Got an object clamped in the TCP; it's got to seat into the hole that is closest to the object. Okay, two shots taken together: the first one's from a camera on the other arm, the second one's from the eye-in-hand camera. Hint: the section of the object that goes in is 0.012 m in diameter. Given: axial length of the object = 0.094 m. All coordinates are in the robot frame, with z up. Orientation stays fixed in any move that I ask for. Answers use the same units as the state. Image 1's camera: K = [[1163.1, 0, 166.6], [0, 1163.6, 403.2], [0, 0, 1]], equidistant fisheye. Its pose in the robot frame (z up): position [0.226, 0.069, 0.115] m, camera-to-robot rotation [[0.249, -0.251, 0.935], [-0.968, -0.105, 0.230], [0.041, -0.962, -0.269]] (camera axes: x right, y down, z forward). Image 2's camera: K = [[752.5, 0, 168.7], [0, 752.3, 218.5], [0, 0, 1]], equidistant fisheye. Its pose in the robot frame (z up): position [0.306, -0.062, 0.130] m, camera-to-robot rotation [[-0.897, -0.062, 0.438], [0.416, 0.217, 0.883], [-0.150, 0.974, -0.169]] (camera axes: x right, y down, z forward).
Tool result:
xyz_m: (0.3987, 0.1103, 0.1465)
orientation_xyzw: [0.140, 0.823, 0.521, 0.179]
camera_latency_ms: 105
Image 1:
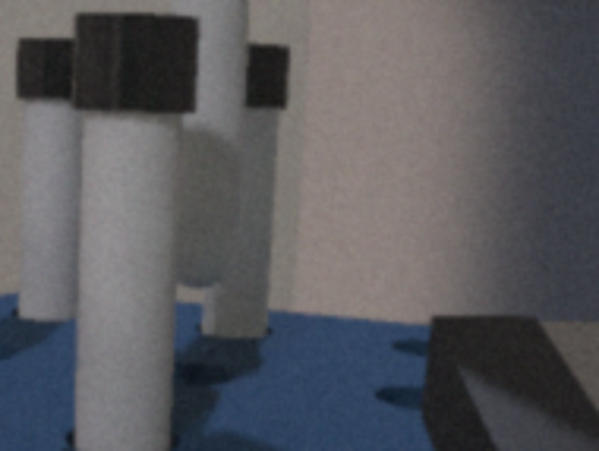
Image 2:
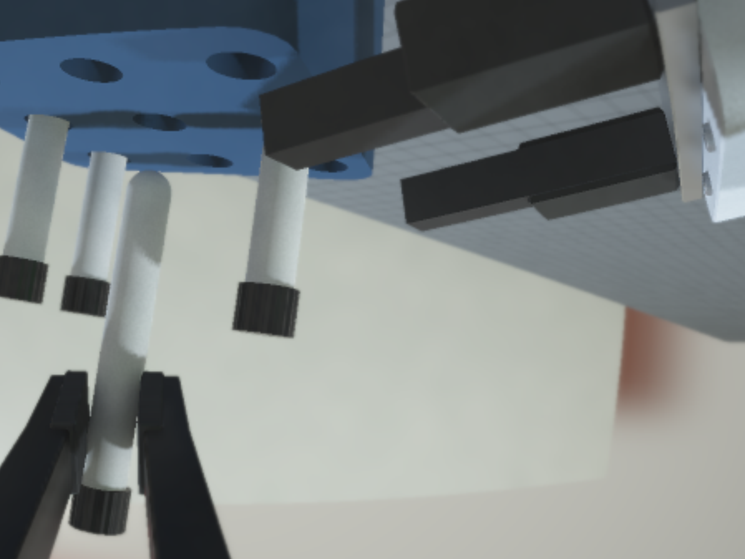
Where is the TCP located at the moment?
(0.3987, 0.1103, 0.1465)
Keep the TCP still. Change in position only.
(0.0000, 0.0000, 0.0000)
